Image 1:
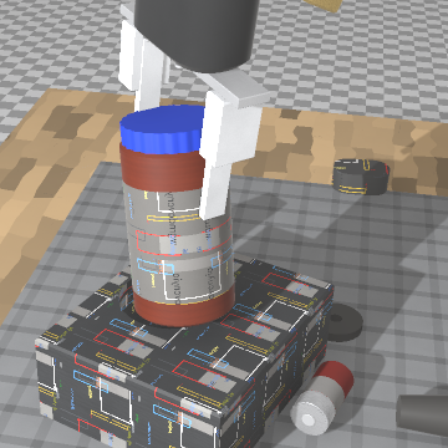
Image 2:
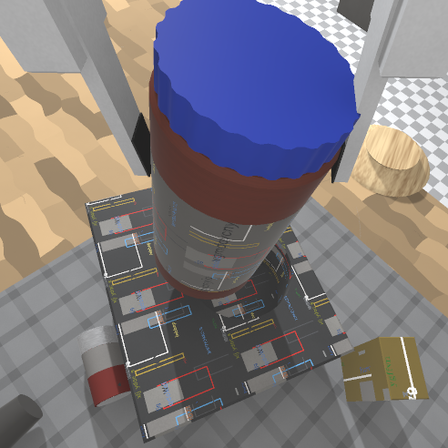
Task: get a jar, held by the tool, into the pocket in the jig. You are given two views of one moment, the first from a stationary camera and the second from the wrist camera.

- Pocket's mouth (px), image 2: [241, 268]
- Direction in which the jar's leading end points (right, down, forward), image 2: [-0.26, 0.37, 0.89]
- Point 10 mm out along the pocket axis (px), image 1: [170, 285]
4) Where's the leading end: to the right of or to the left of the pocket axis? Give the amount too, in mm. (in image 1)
9.4 mm right
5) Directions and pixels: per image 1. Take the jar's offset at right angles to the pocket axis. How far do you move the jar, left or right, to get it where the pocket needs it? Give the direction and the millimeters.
9.4 mm left
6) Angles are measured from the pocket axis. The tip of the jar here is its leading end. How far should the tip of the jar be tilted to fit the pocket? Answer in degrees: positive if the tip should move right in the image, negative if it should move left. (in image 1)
-5°
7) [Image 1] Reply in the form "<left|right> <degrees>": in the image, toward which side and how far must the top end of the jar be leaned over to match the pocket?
right 5
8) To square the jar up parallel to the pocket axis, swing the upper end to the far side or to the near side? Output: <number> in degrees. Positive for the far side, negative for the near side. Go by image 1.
-8
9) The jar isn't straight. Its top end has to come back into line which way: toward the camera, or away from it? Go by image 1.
toward
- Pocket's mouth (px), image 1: [170, 297]
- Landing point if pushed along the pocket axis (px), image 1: [184, 317]
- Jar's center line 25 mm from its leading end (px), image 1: [182, 269]
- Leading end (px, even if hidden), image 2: [206, 252]
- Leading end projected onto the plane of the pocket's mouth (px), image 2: [207, 259]
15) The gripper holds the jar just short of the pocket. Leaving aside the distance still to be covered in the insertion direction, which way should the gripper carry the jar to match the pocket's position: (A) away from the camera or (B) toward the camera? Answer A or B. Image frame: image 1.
A
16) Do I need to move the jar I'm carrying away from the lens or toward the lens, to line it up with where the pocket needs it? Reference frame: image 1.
I need to move it away from the lens.
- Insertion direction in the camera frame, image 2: [-0.11, 0.40, 0.91]
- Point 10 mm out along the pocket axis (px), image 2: [242, 262]
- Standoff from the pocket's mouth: 10.5 mm
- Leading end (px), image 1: [184, 304]
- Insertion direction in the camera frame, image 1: [-0.02, 0.85, 0.53]
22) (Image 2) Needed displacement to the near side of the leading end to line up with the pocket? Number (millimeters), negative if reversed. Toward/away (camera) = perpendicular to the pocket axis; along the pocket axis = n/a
+4.9
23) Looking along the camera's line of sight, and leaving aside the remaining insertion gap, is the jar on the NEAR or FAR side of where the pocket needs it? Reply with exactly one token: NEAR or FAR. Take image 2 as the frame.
FAR
